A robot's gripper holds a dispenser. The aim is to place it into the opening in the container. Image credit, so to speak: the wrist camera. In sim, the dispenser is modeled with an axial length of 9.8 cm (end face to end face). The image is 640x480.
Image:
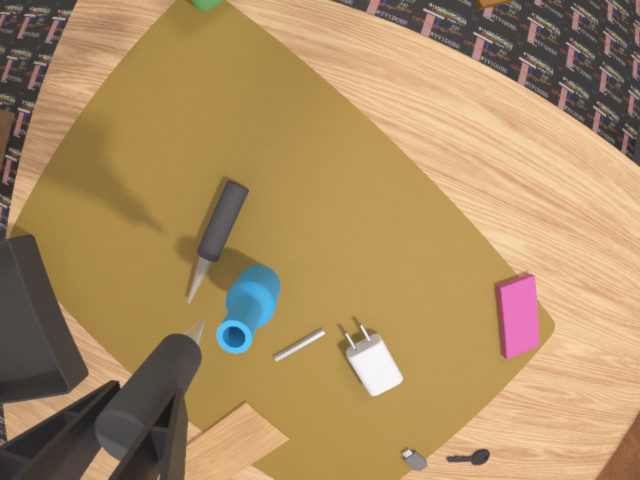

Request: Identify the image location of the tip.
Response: [202, 321]
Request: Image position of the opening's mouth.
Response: [234, 337]
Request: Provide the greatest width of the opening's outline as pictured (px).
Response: 24
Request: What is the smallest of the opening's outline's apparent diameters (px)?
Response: 21
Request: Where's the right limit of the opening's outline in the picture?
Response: [245, 337]
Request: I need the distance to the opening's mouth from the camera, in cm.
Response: 18.8 cm
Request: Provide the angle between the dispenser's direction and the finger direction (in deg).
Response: 3.8
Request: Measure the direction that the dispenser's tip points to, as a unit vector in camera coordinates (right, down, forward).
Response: [-0.08, -0.09, 0.99]
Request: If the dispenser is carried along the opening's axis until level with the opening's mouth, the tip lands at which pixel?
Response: [205, 317]
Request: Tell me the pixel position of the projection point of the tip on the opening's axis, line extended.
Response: [231, 341]
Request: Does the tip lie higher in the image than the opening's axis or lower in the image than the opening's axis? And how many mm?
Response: 10.2 mm higher
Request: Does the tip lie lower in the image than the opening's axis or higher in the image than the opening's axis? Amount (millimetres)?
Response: 10.2 mm higher
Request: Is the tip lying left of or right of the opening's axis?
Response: left
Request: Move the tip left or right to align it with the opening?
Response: right
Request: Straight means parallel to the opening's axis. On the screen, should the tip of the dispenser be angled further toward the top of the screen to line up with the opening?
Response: Yes
